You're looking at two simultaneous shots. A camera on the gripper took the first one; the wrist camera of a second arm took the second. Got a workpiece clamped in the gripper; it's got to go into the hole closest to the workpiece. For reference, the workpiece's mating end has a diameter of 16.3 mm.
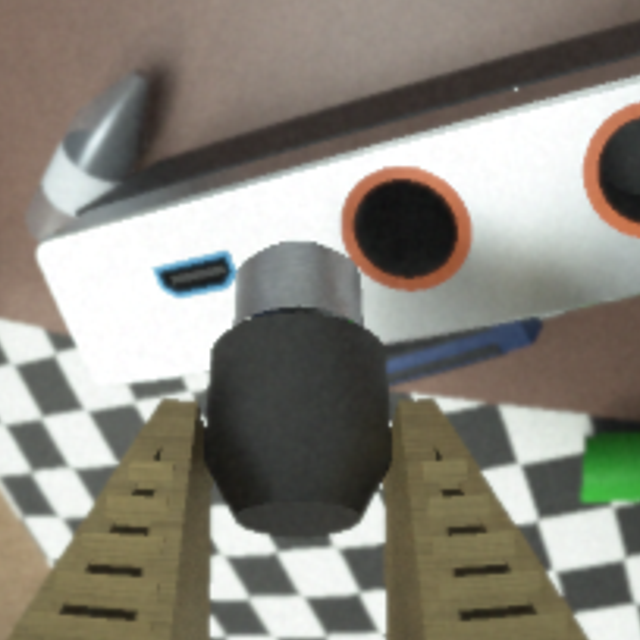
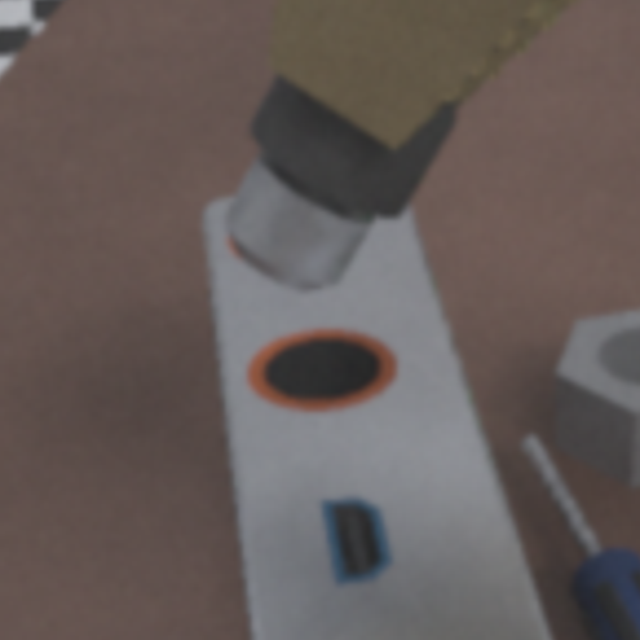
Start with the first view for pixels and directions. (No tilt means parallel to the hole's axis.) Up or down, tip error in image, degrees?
Up 29°
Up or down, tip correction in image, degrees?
Down 29°
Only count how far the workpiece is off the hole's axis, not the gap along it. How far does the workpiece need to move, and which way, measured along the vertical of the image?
2 mm toward the bottom
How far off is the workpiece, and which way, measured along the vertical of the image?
2 mm toward the top
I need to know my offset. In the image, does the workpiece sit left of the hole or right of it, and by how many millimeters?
Left of it, 10 mm
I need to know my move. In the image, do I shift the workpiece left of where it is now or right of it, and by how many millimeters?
Right of it, 10 mm
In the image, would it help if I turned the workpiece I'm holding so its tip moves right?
Yes
